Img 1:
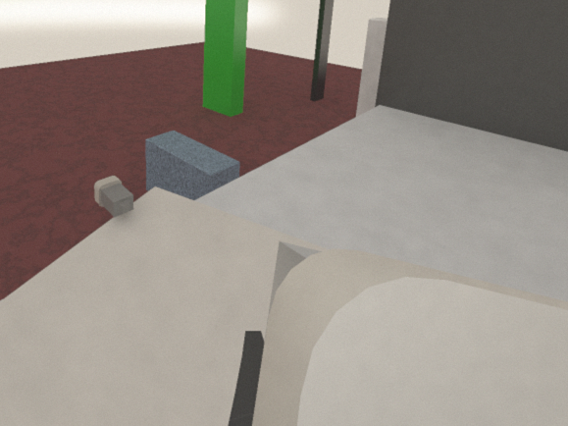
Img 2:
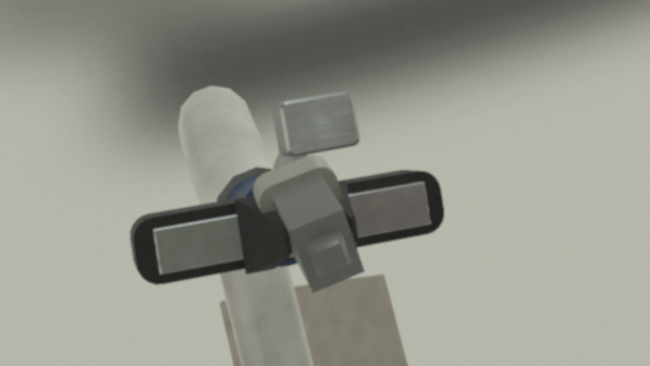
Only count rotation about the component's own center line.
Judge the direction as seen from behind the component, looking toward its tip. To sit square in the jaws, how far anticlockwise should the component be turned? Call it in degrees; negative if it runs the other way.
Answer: 14
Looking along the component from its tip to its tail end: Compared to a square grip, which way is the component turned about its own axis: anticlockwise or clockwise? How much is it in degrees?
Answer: anticlockwise, 14 degrees
